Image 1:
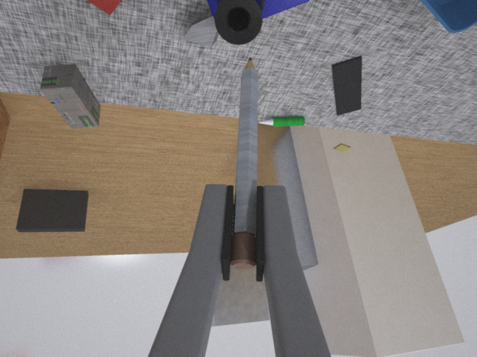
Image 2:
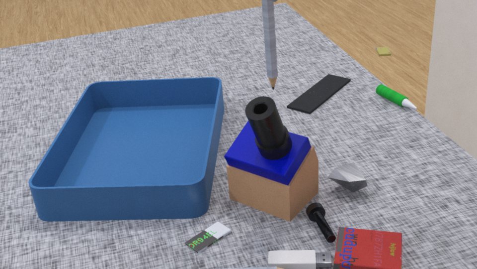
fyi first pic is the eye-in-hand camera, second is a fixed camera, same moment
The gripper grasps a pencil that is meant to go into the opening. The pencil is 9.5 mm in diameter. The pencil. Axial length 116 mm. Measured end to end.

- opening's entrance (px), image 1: (238, 20)
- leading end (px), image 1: (250, 58)
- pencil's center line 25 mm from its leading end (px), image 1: (249, 89)
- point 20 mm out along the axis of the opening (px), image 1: (236, 34)
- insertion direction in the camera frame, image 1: [0.04, -0.68, 0.73]
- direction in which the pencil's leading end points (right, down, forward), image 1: [0.04, -0.84, 0.54]
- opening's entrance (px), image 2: (260, 108)
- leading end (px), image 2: (273, 89)
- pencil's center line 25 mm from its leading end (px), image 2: (271, 63)
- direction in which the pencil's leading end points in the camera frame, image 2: [0.09, 0.75, 0.66]
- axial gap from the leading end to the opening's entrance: 0.3 mm
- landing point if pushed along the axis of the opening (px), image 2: (273, 89)
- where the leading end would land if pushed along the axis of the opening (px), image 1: (250, 57)
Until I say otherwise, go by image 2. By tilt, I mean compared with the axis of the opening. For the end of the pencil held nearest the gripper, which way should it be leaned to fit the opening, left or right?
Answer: left
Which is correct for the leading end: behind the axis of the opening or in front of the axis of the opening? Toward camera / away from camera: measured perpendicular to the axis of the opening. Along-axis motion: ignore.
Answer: behind
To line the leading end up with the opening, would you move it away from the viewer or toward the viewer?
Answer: toward
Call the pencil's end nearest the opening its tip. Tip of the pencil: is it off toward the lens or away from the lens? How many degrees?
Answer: Toward the lens, 6°
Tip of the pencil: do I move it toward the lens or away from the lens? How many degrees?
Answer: Away from the lens, 6°
